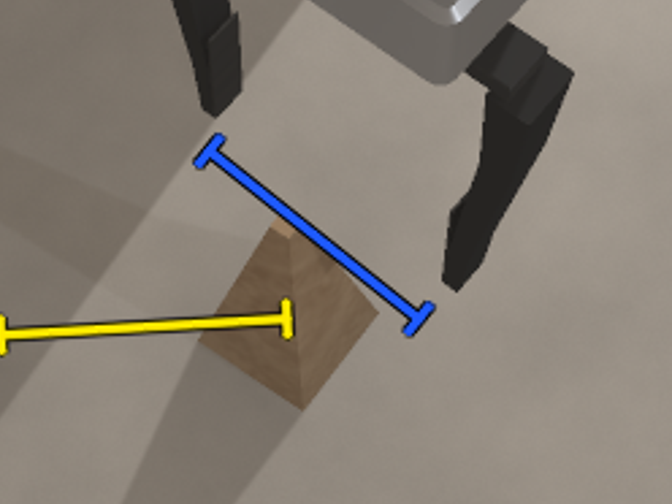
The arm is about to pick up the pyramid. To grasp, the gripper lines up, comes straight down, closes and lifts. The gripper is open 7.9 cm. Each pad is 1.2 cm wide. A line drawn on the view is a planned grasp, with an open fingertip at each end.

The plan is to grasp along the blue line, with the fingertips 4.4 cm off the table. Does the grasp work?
Yes.
